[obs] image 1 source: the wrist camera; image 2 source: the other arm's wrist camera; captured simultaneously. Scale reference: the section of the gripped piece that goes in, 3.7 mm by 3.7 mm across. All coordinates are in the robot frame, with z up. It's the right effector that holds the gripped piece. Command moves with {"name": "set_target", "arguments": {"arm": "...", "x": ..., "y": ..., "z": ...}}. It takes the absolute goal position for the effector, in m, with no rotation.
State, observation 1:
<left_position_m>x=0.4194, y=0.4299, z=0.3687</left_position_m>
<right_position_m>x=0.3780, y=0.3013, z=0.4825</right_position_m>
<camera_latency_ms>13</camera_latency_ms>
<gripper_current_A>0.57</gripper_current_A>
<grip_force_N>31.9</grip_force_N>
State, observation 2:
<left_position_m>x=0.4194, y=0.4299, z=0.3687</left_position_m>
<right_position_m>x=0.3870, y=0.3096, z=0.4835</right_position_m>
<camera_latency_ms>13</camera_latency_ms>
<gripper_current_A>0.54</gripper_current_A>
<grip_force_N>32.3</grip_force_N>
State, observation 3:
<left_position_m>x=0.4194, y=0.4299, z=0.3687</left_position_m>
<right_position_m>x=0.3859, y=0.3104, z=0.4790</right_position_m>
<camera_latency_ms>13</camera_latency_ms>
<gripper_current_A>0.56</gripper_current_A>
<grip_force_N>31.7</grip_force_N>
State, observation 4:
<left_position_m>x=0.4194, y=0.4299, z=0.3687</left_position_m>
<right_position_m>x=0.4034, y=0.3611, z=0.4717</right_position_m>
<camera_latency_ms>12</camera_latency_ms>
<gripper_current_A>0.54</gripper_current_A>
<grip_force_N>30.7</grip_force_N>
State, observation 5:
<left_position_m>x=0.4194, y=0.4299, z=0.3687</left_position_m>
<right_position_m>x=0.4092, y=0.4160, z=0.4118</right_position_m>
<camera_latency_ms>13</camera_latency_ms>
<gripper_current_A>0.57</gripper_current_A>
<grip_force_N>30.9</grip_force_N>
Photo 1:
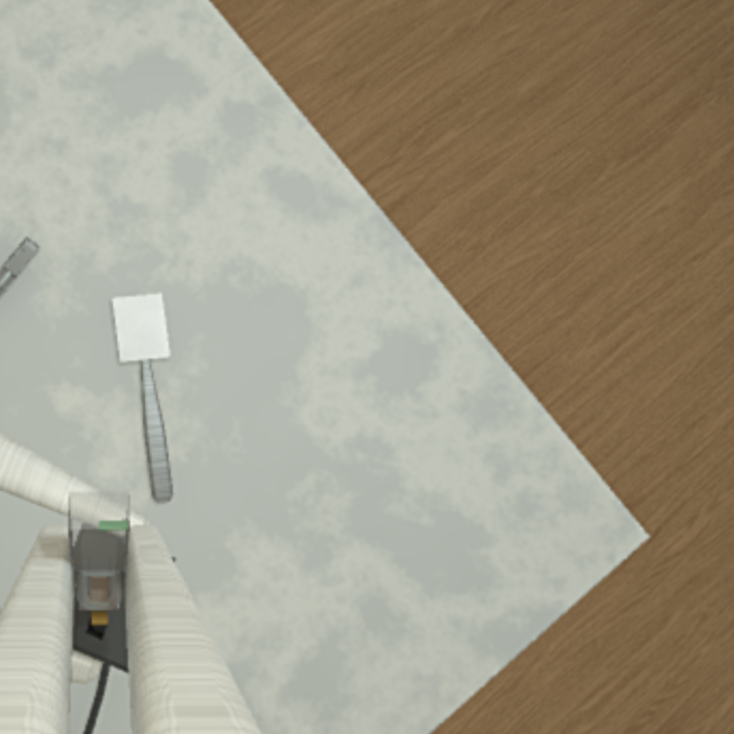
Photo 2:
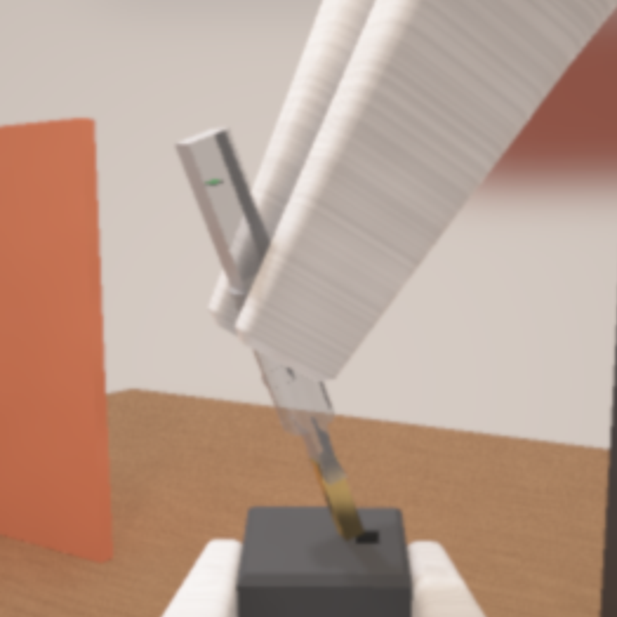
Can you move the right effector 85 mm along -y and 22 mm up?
{"name": "set_target", "arguments": {"arm": "right", "x": 0.4092, "y": 0.3310, "z": 0.4338}}
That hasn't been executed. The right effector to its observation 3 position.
{"name": "set_target", "arguments": {"arm": "right", "x": 0.3859, "y": 0.3104, "z": 0.4790}}
